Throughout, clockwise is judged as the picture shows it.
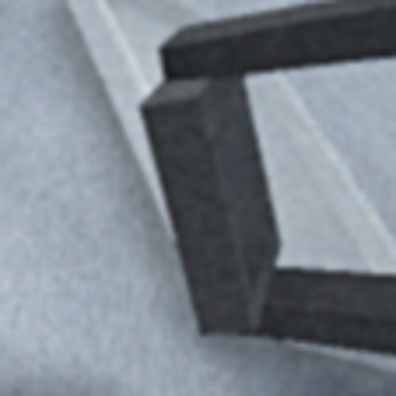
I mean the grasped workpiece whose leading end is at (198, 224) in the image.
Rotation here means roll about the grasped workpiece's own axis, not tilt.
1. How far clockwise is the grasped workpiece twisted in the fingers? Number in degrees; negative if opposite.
-6.3
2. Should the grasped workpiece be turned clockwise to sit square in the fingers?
Yes
